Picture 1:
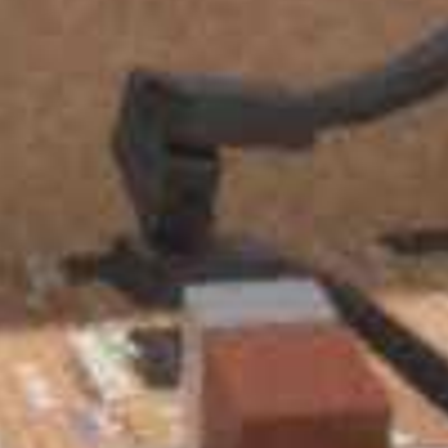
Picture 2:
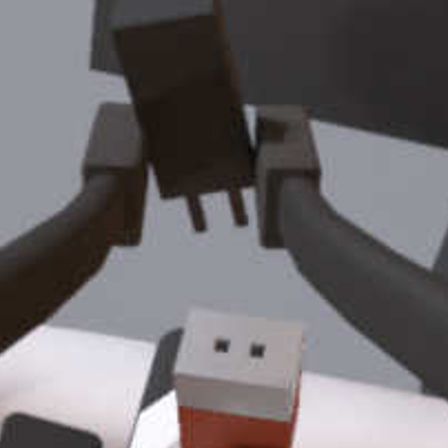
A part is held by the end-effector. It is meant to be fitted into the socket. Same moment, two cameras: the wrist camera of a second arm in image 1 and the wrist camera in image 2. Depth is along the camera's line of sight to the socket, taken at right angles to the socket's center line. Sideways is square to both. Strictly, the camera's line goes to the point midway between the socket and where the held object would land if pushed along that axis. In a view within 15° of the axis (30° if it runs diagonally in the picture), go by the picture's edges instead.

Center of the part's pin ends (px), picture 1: (202, 244)
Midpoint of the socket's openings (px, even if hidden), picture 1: (247, 371)
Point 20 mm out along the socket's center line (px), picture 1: (206, 284)
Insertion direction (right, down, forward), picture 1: [0.25, 0.20, -0.95]
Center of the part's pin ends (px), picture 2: (221, 225)
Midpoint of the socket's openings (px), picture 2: (239, 347)
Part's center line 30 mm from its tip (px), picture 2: (167, 19)
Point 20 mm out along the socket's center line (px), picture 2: (238, 255)
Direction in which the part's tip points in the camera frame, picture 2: [0.21, 0.81, 0.55]
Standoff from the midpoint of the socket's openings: 26.0 mm
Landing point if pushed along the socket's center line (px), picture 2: (225, 349)
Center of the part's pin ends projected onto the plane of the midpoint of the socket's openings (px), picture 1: (254, 349)
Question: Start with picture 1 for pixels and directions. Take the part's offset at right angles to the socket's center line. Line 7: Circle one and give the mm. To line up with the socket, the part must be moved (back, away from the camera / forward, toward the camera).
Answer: Back, away from the camera, 1.5 mm
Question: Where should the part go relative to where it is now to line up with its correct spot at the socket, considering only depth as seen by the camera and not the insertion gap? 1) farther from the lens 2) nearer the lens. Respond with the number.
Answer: 1
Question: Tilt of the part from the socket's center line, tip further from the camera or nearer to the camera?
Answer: Further
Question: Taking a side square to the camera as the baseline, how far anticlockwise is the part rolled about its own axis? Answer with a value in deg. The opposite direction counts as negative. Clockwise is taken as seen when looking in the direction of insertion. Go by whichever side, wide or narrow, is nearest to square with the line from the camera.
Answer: +35
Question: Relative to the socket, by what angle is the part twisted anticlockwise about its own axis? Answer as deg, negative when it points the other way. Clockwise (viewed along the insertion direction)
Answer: +11
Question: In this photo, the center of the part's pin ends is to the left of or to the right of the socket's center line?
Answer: Right
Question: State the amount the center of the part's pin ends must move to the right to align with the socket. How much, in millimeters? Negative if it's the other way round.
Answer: -1.4
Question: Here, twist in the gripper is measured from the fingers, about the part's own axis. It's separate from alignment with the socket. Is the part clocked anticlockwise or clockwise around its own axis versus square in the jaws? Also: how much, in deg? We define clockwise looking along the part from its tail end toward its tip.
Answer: Clockwise, 1 degree
